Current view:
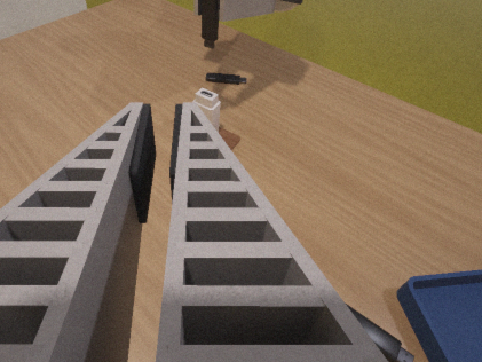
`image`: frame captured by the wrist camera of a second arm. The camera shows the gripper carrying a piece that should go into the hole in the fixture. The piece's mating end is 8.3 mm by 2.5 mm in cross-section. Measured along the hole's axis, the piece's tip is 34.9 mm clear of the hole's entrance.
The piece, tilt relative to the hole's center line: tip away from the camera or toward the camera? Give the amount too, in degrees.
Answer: 0°

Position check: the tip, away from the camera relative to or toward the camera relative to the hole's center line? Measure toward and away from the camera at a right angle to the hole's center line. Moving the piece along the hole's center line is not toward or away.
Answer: away

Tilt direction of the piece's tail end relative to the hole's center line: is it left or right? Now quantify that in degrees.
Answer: 0°

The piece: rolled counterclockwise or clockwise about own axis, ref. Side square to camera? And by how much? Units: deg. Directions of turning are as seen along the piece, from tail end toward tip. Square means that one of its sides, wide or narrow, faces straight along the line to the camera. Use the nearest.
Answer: Unclear from this view: probably between 59° clockwise and 18° clockwise. A closer look or another angle would help.

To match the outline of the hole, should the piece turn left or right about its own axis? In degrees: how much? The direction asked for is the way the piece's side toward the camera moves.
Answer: Hard to tell from this view: probably between 27° left and 15° right. I'd look again from closer, or from another side.

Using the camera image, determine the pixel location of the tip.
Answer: (209, 47)

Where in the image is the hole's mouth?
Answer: (206, 93)

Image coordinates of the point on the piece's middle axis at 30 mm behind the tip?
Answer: (210, 6)

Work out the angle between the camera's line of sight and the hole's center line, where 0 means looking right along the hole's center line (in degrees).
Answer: 53°

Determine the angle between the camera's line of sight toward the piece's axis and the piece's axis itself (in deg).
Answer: 61°

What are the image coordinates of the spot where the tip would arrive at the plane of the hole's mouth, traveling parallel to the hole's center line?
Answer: (208, 86)

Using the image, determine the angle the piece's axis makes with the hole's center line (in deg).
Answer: 0°
